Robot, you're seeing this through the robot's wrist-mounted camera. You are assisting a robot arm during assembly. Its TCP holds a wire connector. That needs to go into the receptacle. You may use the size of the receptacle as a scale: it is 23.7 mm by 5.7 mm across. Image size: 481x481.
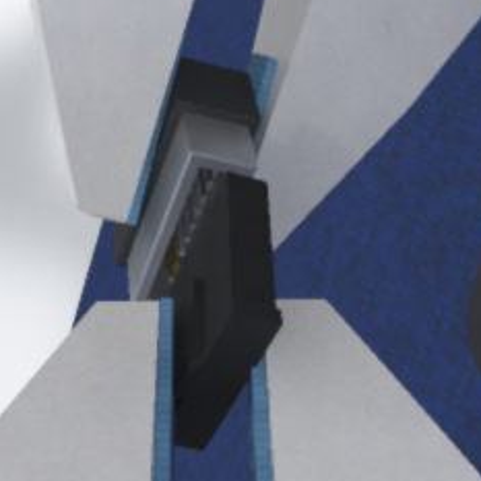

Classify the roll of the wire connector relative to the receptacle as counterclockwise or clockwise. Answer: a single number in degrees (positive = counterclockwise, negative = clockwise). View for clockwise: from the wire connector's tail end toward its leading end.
0

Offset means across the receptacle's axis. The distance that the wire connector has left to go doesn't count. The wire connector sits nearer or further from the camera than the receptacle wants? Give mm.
Nearer, 8 mm.

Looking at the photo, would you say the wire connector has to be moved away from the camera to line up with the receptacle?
Yes

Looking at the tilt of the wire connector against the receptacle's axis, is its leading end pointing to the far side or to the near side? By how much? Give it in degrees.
Near side, 5°

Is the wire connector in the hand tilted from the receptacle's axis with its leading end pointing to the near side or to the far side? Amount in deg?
Near side, 5°

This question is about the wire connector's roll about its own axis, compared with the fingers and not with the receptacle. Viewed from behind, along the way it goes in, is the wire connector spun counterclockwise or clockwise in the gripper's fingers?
clockwise

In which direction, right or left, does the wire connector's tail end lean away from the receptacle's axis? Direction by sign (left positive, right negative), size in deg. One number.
6

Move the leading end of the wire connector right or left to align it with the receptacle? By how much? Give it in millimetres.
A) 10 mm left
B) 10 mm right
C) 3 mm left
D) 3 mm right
C

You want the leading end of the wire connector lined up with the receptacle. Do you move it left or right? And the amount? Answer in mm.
Left, 3 mm

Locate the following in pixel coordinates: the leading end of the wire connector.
[214, 240]

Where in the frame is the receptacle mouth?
[191, 239]

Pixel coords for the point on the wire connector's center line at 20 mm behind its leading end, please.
[216, 367]

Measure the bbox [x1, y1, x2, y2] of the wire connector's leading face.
[167, 169, 267, 303]

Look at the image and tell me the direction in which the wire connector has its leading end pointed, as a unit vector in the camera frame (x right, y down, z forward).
[-0.02, -0.79, 0.61]

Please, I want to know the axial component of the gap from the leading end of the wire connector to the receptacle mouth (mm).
11 mm

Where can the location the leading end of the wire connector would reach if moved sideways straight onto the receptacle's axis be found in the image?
[198, 291]

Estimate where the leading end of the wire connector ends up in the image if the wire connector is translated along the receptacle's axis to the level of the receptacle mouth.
[205, 190]

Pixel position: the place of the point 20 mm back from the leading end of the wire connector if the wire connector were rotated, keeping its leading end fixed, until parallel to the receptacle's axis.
[233, 353]

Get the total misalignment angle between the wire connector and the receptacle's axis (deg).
8°
